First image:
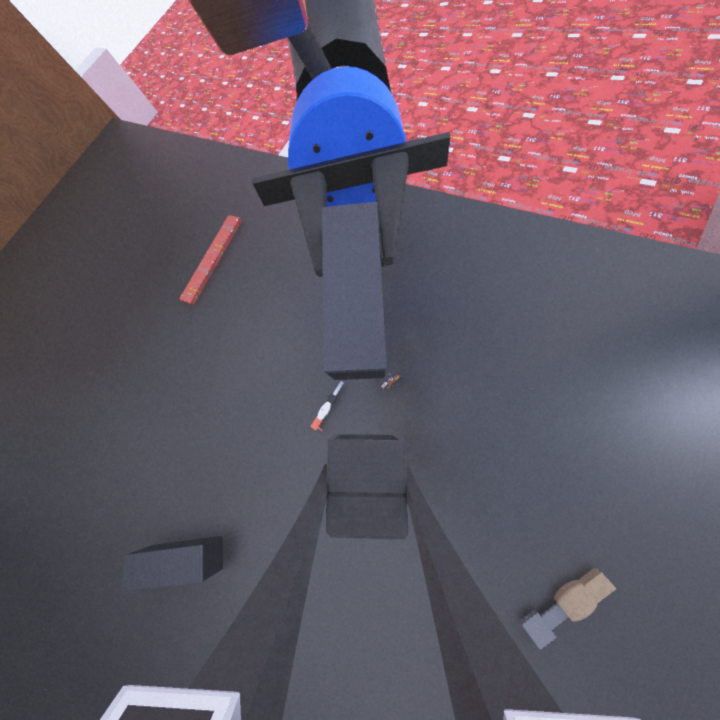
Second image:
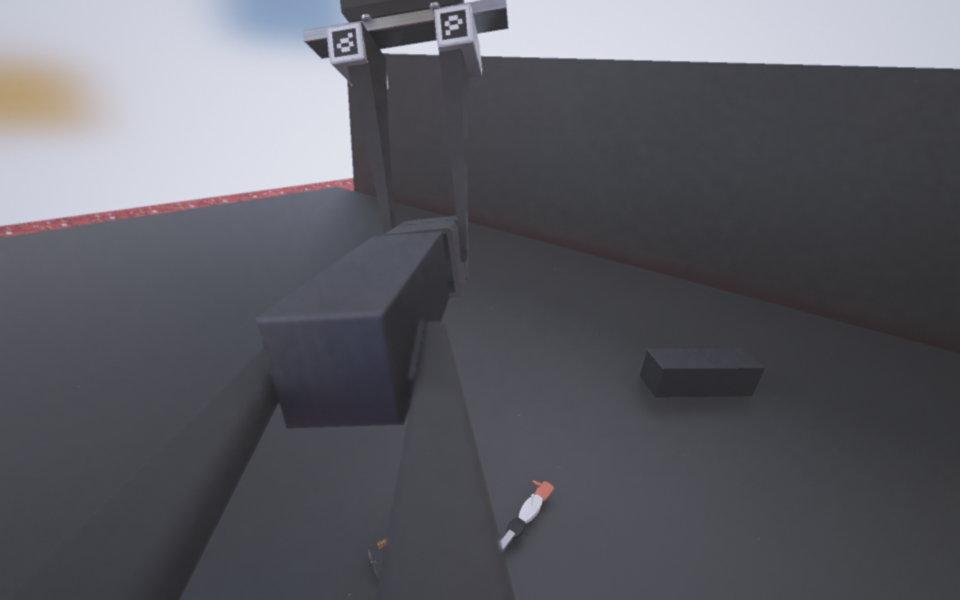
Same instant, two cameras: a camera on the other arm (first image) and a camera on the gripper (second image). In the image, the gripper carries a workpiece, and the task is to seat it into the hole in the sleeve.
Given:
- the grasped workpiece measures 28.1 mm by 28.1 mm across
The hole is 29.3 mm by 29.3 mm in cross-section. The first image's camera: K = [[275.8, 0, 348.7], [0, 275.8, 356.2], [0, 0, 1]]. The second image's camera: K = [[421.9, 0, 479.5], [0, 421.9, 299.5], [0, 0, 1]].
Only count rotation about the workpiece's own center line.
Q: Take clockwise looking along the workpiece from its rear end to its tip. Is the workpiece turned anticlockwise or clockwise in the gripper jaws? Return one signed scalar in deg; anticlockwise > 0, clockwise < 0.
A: 5
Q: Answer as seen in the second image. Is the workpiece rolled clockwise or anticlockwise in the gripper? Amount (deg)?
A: Anticlockwise, 5 deg
